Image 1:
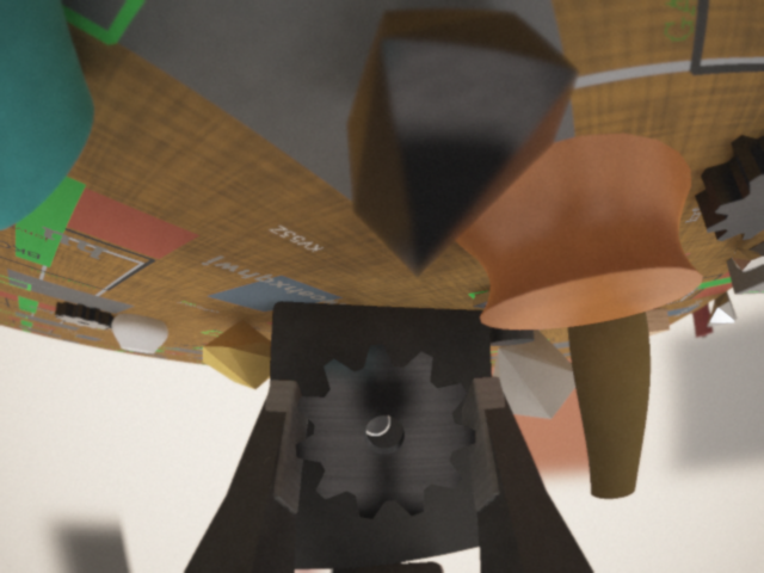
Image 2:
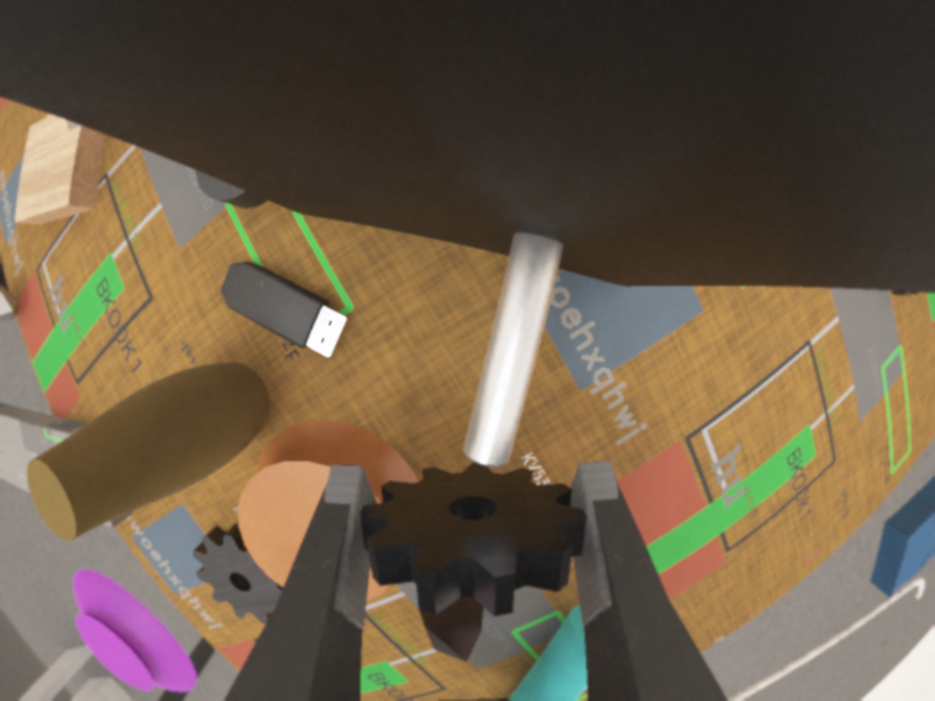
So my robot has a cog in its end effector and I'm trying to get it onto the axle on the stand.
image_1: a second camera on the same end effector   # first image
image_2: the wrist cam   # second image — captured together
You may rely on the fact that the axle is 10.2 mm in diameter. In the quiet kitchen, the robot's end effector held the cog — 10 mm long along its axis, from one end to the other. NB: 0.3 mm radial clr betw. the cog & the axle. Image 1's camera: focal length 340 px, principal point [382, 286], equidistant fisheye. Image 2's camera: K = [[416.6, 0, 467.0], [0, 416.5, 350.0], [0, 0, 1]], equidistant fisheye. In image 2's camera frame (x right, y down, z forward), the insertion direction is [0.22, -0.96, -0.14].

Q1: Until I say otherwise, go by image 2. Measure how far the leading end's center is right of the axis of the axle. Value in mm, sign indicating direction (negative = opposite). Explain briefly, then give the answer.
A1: Leading end at [472, 507], axle at [485, 457]
Gap along the axis ≈ 11.7 mm
Pushed straight on, it lands at [485, 461]
Its miss has a component of 1.3 px right
Scale that way ≈ 4.69 px/mm
Offset = 1.3 / 4.69 = 0.3 mm
Final answer: +0.3
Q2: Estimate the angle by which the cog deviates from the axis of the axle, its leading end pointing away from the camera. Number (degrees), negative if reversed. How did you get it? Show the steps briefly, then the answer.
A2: Leading end at [472, 507]
10 mm back along its center line: [473, 543]
If it were straight, that would be at [462, 543]
The difference has a component of 0.9 px away from the camera
At about 2.33 px/mm, that's 0.9 / 2.33 = 0.4 mm
Its back end leans asin(0.4 / 10) = 2° that way, so its leading end points towards the camera
Final answer: -2
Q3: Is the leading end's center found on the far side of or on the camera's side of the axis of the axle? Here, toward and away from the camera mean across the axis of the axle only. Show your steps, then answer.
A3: Image 2: leading end at [472, 507], axle at [485, 457]
Image 1: leading end at [384, 430], axle at [376, 421]
Let g be the gap along the axis, d the offset away from image 2's camera, and s the offset to the right in image 2
s ≈ 0.3 mm
In image 2 it looks 11.5 mm out along the axis: 0.93 g - 0.37 d = 11.5
In image 1 it looks 1.7 mm across the axis (down is positive): -0.84 d + 0.54 s = 1.7
Solving: g = 11.6 mm, d = -1.8 mm
Final answer: Camera's side
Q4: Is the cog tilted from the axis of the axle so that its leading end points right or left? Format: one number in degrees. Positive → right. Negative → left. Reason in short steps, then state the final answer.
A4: Leading end at [472, 507]
10 mm back along its center line: [473, 543]
If it were straight, that would be at [462, 543]
The difference has a component of 10.3 px right
At about 4.35 px/mm, that's 10.3 / 4.35 = 2.4 mm
Its back end leans asin(2.4 / 10) = 14° that way, so its leading end points left
Final answer: -14
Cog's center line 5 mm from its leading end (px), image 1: [384, 432]
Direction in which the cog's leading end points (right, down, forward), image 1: [0.01, 0.30, 0.95]
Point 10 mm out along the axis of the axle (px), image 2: [474, 497]
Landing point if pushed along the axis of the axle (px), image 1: [376, 426]
